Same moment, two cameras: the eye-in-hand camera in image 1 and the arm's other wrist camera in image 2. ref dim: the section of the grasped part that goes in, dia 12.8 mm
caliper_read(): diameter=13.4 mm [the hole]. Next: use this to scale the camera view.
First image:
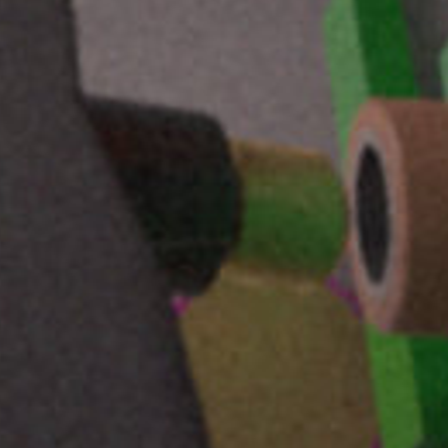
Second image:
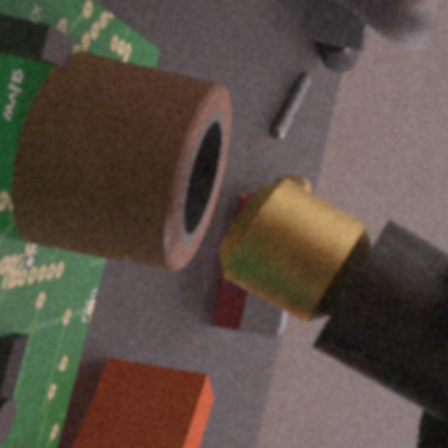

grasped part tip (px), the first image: (325, 222)
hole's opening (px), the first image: (372, 213)
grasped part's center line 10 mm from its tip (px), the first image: (232, 208)
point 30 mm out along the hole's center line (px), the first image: (70, 202)
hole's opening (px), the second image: (203, 177)
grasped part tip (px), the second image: (242, 218)
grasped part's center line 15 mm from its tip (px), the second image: (358, 285)
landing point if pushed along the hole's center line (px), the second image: (191, 208)
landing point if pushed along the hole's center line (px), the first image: (384, 224)
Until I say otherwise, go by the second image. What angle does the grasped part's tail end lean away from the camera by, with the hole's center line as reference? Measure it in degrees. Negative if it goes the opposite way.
-0.2
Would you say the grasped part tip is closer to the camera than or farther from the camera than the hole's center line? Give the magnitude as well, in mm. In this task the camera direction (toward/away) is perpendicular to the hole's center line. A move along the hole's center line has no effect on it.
2.1 mm closer
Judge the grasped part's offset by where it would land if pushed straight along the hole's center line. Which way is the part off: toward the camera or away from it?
Toward the camera, 2.1 mm.
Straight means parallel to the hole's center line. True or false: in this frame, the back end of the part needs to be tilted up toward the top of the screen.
True
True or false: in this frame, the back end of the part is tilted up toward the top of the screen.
False
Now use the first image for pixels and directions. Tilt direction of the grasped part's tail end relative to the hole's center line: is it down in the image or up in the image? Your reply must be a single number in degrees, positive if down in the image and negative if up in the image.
-5.0
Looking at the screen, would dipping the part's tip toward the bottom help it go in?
No
